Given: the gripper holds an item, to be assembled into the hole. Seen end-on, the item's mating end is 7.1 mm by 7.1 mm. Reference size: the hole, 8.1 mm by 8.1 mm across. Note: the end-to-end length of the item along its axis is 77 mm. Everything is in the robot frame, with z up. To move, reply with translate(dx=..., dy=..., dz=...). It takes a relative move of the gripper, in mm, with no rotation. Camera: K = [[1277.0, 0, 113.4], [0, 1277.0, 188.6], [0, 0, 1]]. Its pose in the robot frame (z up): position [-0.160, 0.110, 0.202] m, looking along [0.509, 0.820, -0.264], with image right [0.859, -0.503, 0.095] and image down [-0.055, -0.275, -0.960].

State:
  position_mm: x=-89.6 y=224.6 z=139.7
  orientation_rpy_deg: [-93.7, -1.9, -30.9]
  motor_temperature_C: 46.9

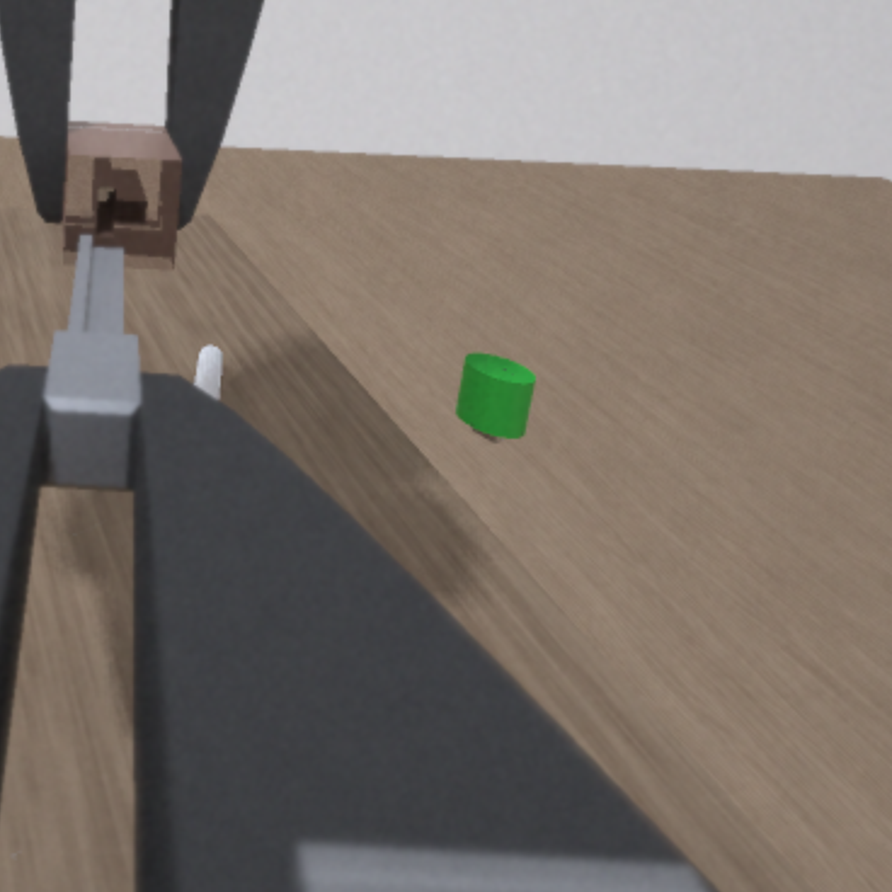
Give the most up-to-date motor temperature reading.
46.9 C
